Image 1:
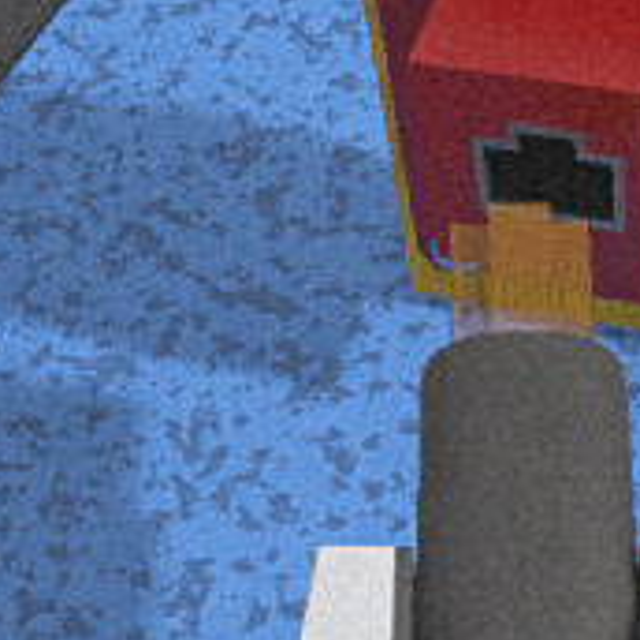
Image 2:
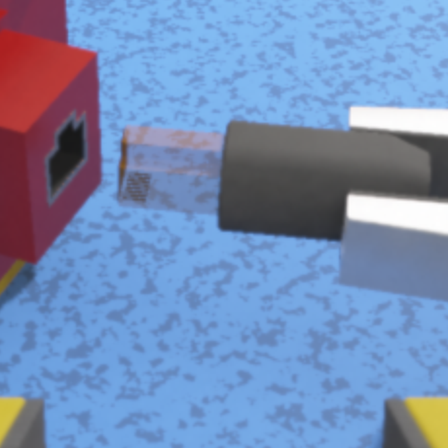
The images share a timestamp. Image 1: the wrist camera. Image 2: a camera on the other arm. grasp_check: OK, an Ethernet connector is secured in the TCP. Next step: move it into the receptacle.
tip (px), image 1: [520, 248]
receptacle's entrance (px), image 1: [549, 184]
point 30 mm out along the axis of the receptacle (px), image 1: [451, 445]
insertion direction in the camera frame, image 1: [0.27, -0.83, 0.49]
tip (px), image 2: [122, 166]
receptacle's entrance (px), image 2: [66, 159]
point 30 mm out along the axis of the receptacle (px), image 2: [251, 207]
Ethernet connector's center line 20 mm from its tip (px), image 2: [255, 178]
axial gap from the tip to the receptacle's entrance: 9.3 mm
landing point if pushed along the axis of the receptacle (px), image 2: [66, 151]
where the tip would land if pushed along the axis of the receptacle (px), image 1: [548, 173]
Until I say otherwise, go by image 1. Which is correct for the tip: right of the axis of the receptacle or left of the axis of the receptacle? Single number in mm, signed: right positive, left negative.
-0.4
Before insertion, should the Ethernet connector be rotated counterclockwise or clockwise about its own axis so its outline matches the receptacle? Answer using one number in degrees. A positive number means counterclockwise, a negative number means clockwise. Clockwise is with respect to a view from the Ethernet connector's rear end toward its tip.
3
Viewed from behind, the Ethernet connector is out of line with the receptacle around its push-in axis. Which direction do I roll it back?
Counterclockwise
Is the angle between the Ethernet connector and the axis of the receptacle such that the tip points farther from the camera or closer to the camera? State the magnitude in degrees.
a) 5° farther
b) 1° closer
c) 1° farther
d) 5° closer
a
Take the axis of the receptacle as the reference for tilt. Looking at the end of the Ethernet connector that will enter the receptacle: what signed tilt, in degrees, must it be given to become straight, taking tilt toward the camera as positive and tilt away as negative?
5°
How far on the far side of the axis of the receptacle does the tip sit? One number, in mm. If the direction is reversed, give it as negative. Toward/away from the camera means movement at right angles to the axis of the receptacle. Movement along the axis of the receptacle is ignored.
-1.3
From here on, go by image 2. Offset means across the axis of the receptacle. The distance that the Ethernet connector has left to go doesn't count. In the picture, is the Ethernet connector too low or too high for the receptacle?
It's too high in the picture.
